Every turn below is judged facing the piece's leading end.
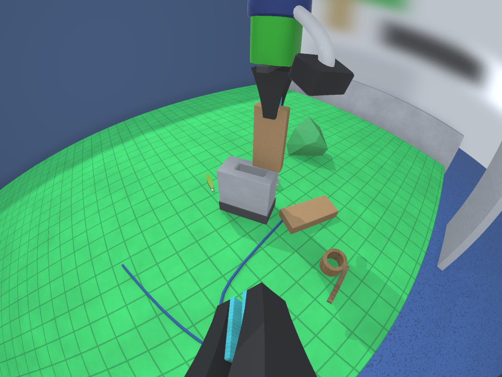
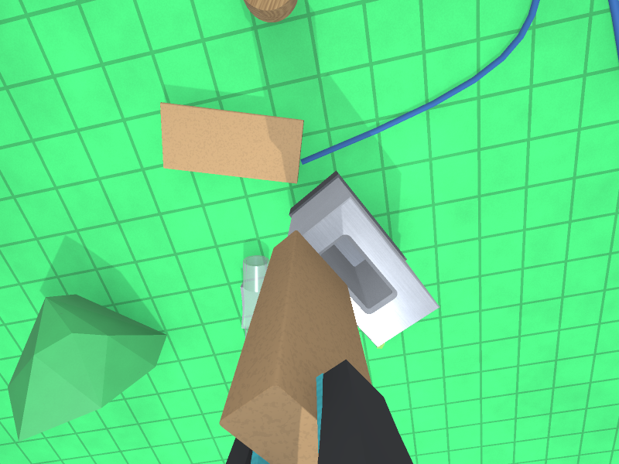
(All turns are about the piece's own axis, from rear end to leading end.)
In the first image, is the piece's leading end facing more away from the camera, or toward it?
away
